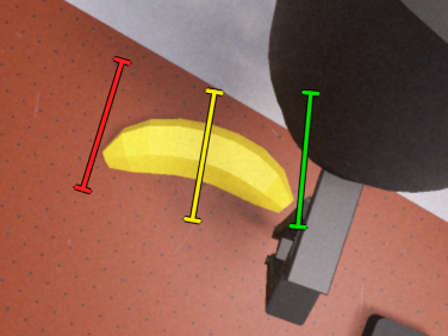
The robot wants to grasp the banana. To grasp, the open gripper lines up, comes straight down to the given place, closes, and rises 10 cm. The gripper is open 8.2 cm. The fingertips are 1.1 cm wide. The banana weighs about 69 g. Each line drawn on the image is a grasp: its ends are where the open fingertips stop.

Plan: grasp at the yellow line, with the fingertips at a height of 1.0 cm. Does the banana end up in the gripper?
Yes
